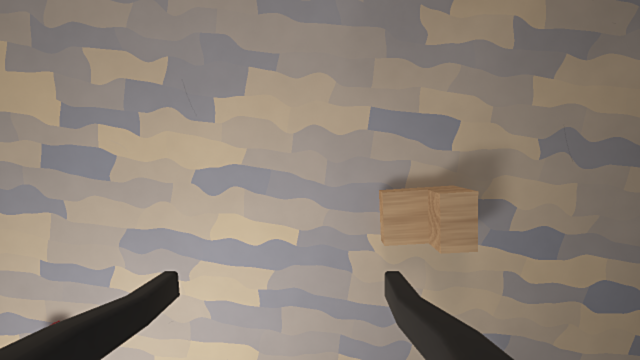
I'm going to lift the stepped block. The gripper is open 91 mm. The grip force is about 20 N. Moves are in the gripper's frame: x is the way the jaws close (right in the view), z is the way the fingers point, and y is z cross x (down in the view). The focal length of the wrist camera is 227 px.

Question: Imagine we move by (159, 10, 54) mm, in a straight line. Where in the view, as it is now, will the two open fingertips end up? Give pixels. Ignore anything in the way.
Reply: (466, 252) and (606, 252)

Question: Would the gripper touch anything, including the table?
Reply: No.

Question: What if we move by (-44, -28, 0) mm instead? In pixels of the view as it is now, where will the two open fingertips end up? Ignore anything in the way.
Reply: (75, 223) and (282, 221)

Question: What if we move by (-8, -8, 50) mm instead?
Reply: (214, 230) and (352, 229)
